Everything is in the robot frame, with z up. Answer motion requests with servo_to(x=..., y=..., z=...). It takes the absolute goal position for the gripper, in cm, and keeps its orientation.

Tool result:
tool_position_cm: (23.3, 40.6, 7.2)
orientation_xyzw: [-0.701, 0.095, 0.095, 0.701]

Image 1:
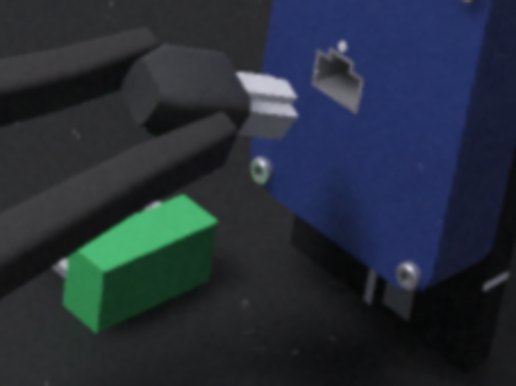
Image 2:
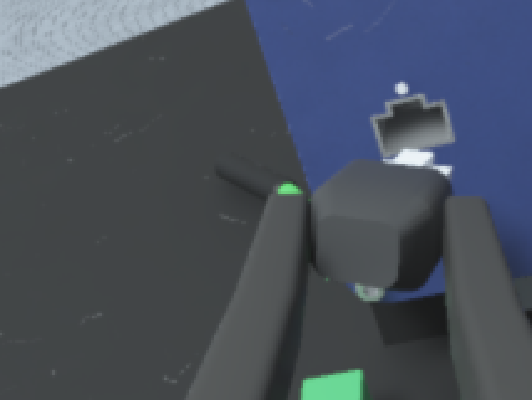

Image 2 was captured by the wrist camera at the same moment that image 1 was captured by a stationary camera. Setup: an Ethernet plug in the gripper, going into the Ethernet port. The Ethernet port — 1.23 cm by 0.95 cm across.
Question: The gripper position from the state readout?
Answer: (23.3, 40.6, 7.2)
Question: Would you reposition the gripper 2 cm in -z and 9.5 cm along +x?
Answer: servo_to(x=32.8, y=40.6, z=5.2)
